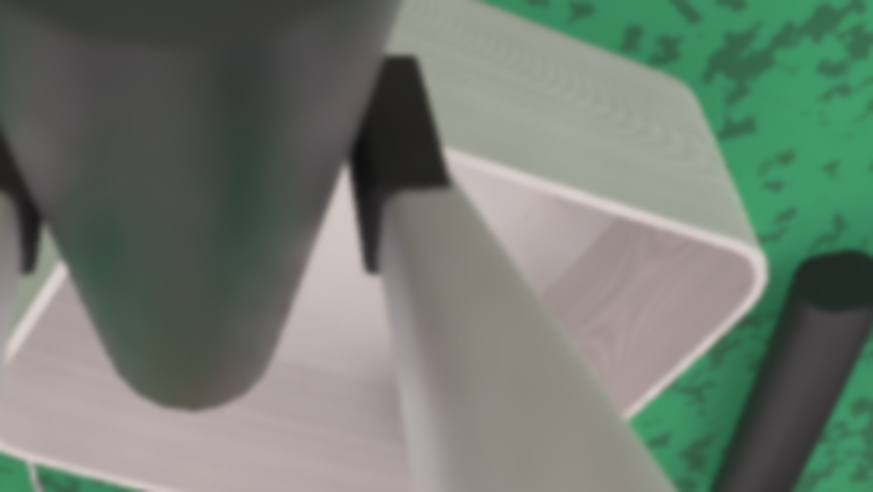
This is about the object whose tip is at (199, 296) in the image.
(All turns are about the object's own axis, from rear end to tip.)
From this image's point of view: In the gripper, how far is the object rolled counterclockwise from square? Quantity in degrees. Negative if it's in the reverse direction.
-17
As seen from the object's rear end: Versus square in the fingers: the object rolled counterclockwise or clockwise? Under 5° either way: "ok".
Clockwise
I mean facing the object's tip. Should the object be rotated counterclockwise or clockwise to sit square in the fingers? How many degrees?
17° clockwise
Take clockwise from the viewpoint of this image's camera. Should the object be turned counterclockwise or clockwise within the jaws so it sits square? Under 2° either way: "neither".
Counterclockwise
